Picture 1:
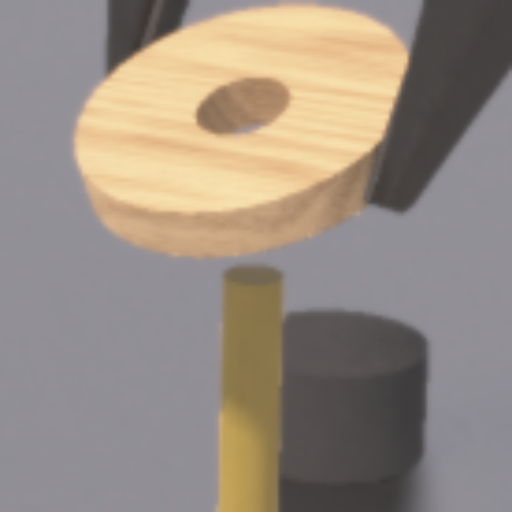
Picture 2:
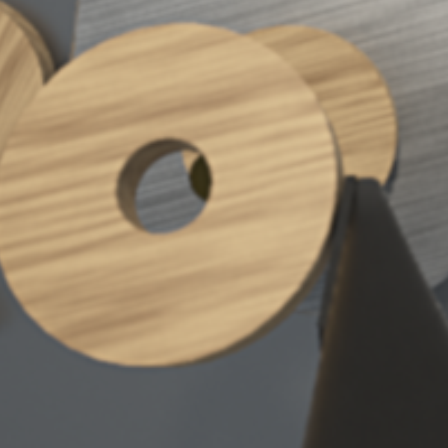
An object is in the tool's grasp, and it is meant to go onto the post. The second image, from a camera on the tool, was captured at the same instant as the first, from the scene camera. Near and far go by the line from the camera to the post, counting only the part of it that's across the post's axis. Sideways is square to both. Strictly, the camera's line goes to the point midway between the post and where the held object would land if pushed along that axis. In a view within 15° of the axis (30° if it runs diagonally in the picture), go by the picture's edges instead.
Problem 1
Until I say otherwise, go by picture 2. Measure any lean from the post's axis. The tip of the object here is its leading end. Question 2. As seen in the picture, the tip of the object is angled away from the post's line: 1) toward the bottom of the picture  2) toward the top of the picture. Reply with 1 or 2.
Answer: 1
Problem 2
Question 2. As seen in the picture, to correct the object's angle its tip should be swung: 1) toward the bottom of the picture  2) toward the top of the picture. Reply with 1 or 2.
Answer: 2
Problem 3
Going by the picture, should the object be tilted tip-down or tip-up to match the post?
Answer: tip-up
